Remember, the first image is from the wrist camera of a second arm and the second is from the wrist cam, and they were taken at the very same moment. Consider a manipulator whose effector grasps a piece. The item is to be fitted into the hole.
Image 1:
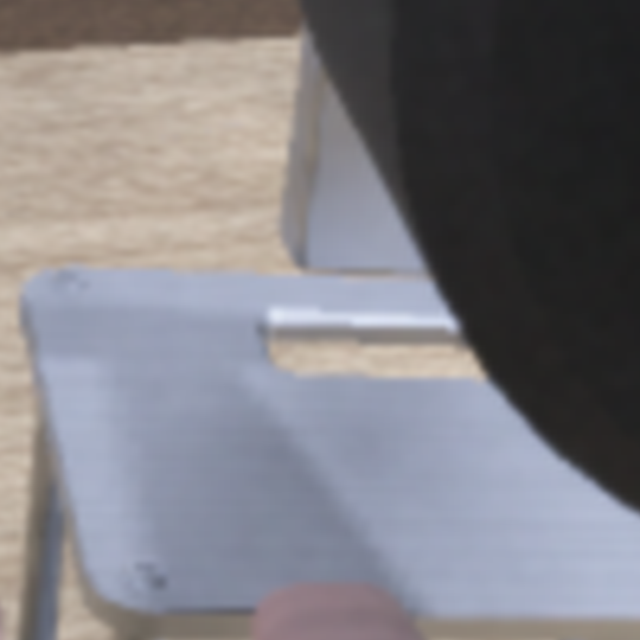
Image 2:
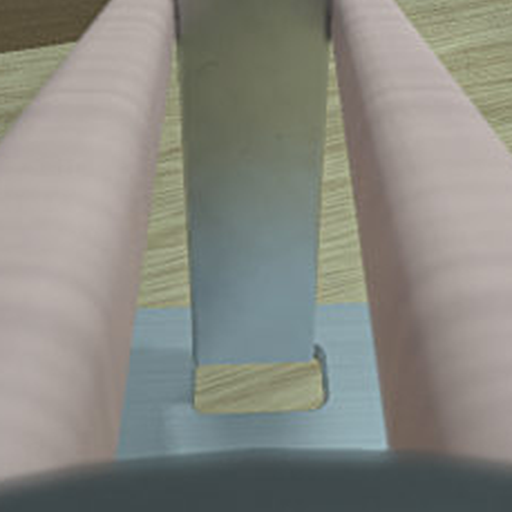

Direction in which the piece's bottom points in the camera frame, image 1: [-0.13, 0.84, 0.52]
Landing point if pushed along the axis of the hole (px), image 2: [253, 377]
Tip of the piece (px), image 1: [386, 259]

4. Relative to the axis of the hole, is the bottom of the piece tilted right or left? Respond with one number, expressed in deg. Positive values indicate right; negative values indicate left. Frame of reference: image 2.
0
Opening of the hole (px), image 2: [259, 376]
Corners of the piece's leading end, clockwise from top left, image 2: [201, 326], [304, 323], [307, 360], [199, 363]
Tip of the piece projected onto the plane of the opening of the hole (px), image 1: [373, 344]
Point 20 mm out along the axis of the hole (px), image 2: [259, 310]
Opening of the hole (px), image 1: [383, 344]
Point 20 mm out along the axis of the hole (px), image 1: [409, 179]
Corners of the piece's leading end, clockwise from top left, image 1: [287, 239], [469, 246], [487, 279], [300, 272]

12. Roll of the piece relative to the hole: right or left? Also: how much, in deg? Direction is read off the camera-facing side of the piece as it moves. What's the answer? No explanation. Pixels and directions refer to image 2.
0°
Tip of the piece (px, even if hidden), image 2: [253, 343]
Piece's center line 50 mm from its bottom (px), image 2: [253, 147]
